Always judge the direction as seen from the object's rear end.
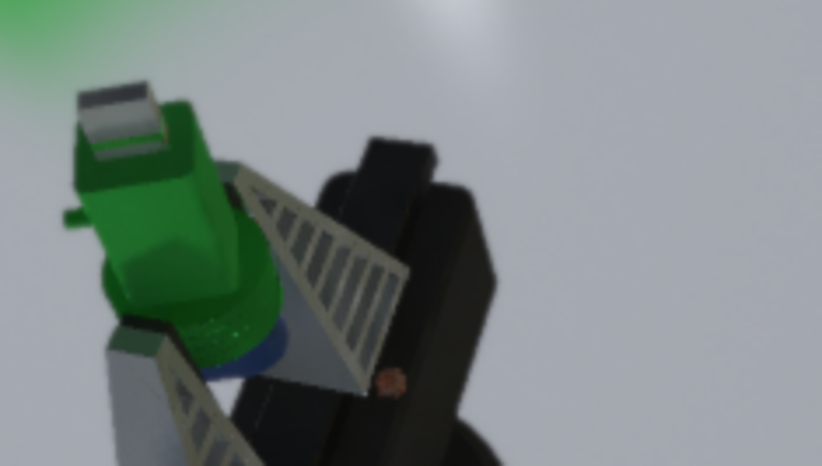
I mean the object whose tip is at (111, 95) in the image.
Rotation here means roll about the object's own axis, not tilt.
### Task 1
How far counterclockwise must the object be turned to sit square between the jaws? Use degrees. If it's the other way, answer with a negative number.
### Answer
23
